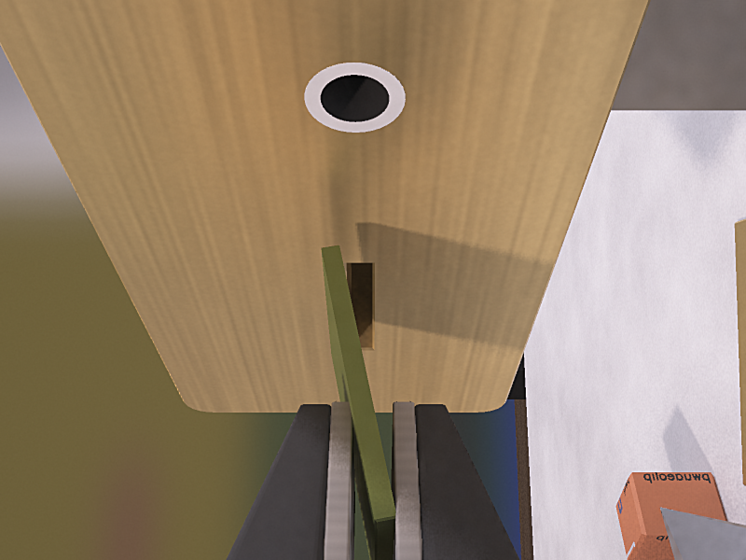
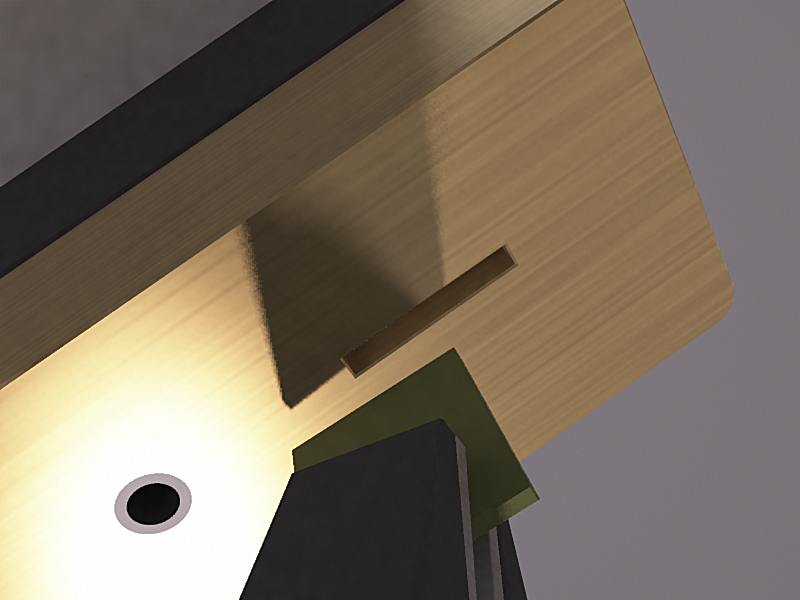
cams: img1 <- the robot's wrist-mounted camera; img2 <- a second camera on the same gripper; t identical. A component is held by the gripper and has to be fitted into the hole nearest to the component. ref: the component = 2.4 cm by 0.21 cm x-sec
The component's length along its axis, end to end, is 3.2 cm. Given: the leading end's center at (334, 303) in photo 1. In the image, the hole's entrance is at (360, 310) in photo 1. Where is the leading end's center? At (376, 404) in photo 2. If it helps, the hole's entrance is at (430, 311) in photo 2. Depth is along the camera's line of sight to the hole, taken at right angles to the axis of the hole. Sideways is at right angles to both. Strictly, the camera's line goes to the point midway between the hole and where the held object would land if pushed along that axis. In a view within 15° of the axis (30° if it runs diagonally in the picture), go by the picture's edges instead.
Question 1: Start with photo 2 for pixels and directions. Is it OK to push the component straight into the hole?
Not yet. Tilt the component's tail end 4.9 deg to the right and 10.8 deg away from the viewer, pivoting on its leading end. Shift the component 12.2 mm to the right and 3.3 mm toward the viewer. Then guide it straight in.
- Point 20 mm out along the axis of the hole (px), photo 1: (359, 448)
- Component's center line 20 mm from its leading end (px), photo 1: (364, 451)
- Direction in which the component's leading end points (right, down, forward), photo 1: [-0.19, -0.81, 0.56]
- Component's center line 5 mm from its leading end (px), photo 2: (382, 423)
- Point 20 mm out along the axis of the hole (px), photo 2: (494, 393)
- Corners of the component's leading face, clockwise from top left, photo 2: (291, 449), (453, 346), (461, 358), (300, 461)
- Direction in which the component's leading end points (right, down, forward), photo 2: [-0.16, -0.34, 0.92]
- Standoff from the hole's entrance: 5.6 mm
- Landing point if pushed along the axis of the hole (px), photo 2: (363, 381)
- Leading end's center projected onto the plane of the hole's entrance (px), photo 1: (335, 265)
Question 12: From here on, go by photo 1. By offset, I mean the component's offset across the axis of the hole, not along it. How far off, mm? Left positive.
3.4 mm
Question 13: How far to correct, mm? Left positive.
-3.4 mm
